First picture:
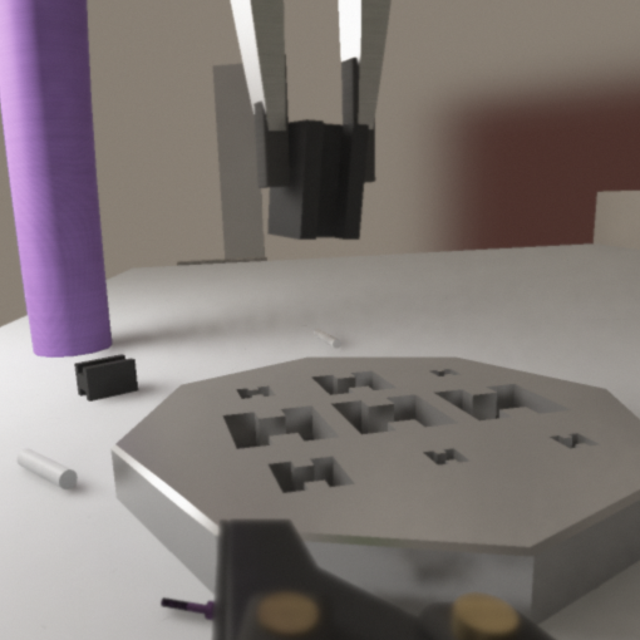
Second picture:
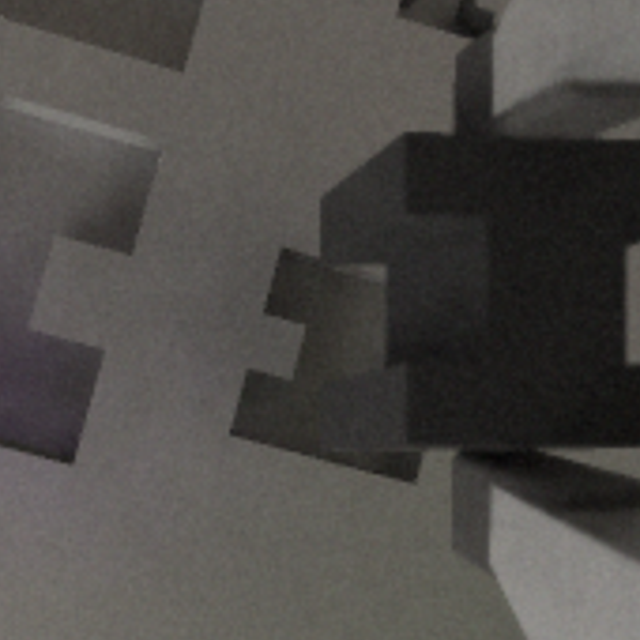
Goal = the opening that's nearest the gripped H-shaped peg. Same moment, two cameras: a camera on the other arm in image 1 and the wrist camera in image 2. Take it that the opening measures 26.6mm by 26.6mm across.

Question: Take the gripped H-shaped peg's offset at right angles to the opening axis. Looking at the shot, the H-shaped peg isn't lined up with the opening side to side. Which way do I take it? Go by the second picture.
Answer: Right
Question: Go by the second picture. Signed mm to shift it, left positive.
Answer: -1.9 mm
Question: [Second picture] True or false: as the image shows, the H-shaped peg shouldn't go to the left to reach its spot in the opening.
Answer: True
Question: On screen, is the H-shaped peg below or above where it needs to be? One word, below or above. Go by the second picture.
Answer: above
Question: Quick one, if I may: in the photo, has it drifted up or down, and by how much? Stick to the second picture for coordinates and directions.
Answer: Up, 5.6 mm
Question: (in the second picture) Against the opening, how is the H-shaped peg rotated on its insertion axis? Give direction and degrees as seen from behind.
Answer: Anticlockwise 15°
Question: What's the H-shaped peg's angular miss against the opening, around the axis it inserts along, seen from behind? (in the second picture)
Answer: 15 degrees counterclockwise
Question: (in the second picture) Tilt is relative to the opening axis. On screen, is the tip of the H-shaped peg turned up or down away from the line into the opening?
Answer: down
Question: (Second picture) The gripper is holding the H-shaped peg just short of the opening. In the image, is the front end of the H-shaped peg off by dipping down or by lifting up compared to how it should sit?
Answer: down
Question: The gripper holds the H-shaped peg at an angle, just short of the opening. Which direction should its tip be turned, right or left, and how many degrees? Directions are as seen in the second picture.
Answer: Right, 4 degrees
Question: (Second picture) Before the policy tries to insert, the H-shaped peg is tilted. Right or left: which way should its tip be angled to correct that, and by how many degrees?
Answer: Right, 4 degrees
